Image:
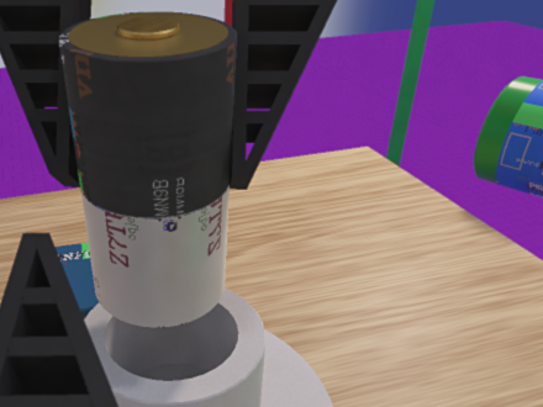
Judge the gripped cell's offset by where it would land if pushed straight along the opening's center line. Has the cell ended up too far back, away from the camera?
Yes
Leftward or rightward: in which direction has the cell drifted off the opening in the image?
Leftward
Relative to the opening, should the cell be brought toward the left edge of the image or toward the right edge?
It should be brought toward the right edge.
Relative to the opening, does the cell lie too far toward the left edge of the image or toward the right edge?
It lies too far toward the left edge.
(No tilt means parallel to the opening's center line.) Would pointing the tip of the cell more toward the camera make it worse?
No
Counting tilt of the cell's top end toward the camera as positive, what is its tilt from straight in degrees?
4°
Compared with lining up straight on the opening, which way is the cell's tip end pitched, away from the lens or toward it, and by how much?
Away from the lens, 4°
